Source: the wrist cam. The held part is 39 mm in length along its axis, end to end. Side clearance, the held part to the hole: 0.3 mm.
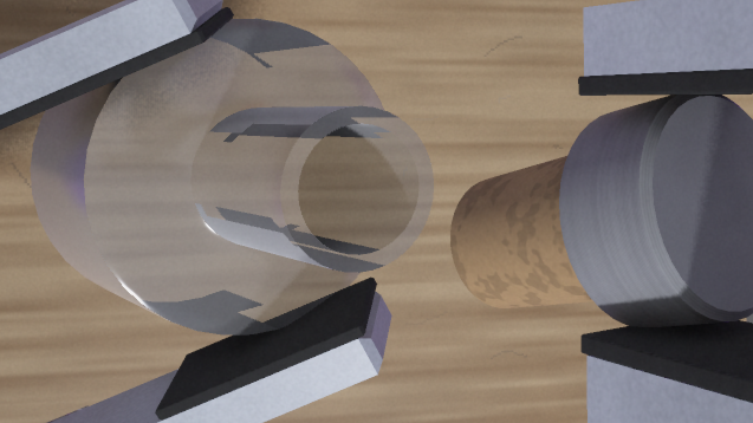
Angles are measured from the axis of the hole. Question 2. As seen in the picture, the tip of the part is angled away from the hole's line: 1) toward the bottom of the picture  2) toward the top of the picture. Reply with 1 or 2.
1
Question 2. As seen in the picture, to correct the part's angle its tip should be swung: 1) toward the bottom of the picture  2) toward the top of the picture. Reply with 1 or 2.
2
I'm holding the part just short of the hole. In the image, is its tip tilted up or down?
Down
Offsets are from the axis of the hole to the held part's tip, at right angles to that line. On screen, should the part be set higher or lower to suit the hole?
higher
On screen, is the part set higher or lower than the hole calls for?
lower
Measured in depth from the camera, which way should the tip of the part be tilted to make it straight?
Away from the camera
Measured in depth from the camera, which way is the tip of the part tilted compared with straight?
Toward the camera
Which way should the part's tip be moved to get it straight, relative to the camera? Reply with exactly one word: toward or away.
away
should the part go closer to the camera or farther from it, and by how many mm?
closer to the camera, 11.2 mm
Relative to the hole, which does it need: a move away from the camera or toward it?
toward
